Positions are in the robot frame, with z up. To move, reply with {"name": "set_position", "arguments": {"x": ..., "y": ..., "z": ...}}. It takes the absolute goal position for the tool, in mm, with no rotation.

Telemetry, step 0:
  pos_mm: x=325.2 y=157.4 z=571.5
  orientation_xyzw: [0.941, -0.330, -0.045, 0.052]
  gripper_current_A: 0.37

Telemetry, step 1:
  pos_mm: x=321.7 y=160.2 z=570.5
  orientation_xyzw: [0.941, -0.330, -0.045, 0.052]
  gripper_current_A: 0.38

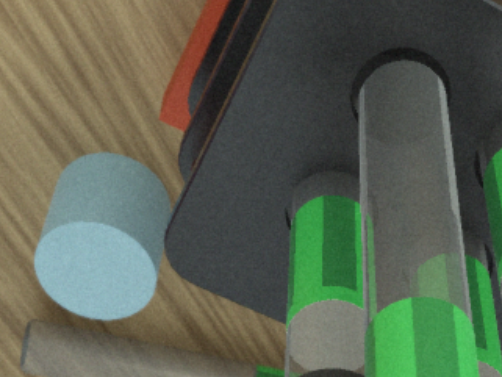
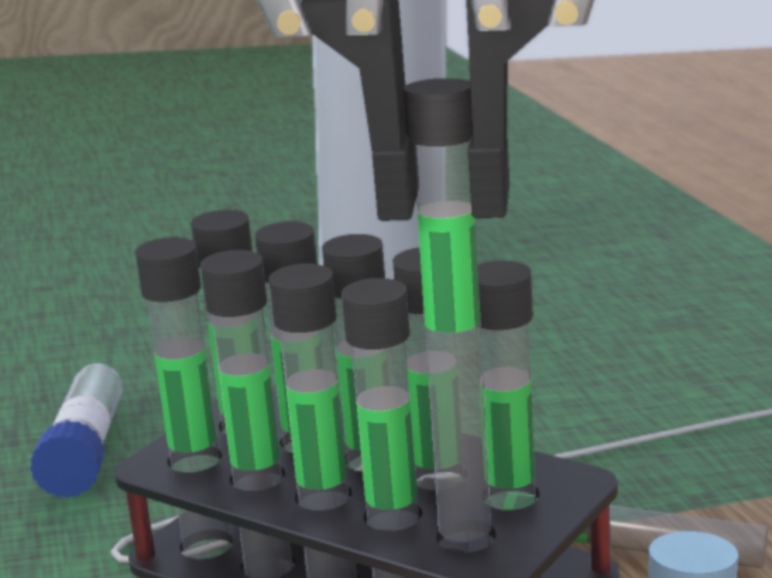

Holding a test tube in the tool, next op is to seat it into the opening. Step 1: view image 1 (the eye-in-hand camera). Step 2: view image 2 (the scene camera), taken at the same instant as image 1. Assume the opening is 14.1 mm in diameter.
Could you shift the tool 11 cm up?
{"name": "set_position", "arguments": {"x": 321.7, "y": 160.2, "z": 680.5}}
